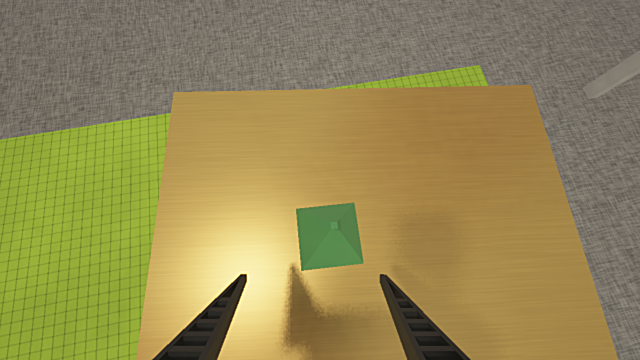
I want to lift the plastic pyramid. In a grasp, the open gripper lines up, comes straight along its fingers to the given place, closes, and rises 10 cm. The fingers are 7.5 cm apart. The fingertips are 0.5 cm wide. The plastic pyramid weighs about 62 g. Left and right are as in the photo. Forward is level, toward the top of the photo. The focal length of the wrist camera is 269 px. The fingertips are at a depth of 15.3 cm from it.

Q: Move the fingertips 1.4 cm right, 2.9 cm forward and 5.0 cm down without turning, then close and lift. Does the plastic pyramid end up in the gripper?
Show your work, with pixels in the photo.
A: Open fingertips: [283, 234] and [380, 235]
Their height above the table: 2.8 cm
Way in: clear.
The fingers overlap it by 2.0 cm from their tips.
Width at the pads: 3.3 cm
Once gripped, the pads press on it about 20° from head-on.
Weight: about 62 g
Center of mass: [330, 233]
The pads can hold that.
Answer: Yes.
